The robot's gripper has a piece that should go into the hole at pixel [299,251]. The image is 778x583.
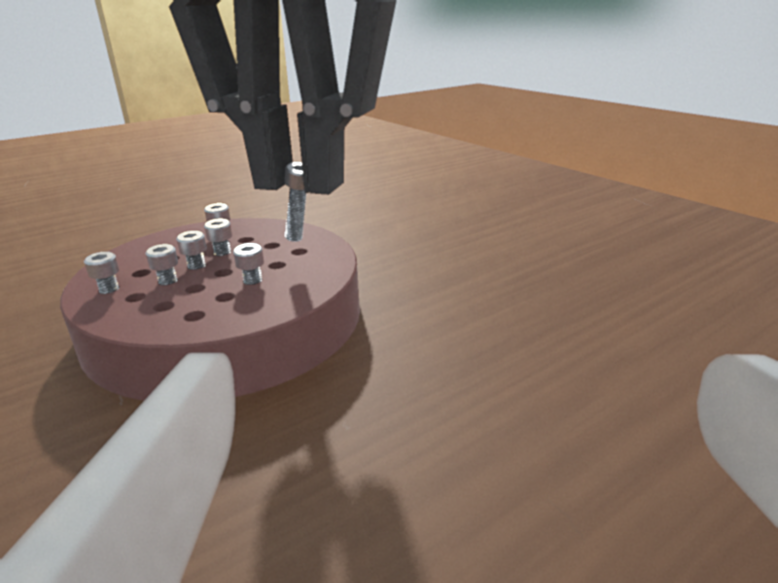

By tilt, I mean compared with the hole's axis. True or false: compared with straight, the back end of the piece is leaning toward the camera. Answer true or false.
true
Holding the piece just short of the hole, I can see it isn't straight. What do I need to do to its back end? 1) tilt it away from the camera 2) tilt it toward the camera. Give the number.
1
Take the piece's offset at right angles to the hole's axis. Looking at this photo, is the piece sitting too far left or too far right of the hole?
It's sitting too far left.
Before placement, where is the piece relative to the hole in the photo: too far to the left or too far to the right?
It's too far to the left.
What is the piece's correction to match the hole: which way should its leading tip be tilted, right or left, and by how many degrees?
Right, 10 degrees
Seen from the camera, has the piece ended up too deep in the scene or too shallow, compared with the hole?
Too shallow
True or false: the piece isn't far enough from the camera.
True
